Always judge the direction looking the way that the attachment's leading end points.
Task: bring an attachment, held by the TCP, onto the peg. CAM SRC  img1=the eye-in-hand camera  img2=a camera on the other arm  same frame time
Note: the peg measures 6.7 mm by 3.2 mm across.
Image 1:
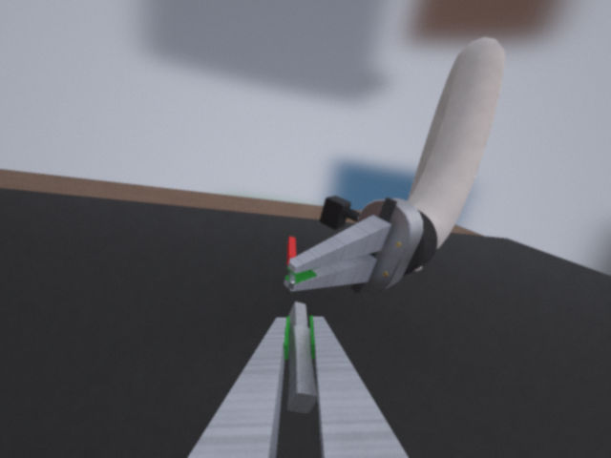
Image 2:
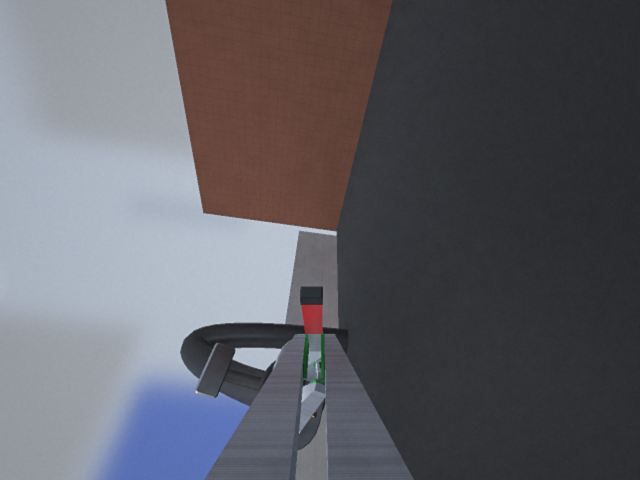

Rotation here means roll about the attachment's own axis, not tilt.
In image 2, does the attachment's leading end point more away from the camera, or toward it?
Toward
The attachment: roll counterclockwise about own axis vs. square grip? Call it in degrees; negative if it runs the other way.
-23
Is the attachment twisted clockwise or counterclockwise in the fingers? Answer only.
Clockwise
